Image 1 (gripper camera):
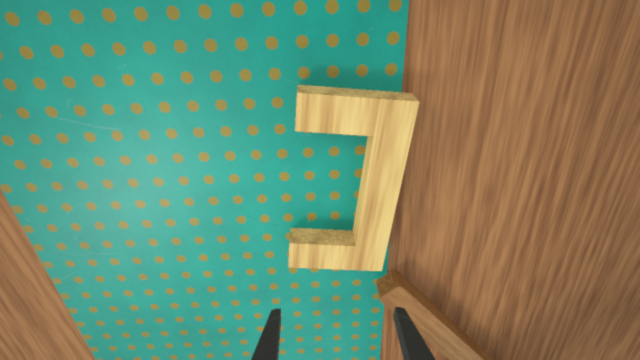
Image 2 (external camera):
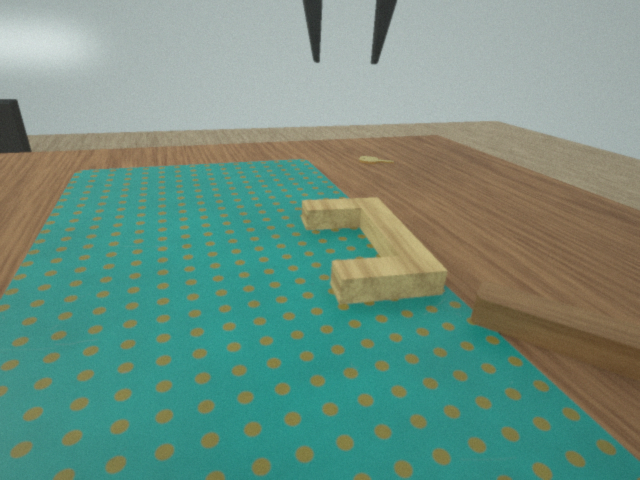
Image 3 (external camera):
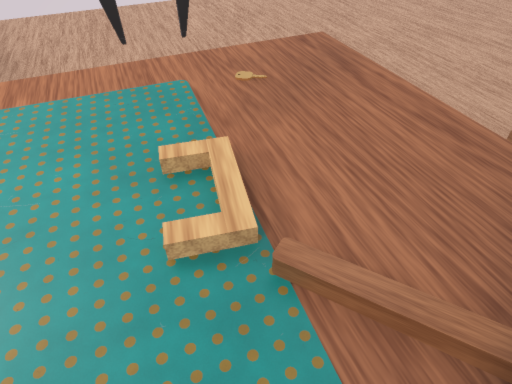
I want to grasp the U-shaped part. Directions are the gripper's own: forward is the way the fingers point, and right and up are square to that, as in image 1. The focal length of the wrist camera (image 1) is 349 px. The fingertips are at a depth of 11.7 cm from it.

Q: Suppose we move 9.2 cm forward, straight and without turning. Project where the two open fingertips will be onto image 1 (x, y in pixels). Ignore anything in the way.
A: (292, 179) and (359, 179)

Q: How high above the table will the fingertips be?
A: 3.9 cm

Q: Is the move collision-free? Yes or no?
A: Yes
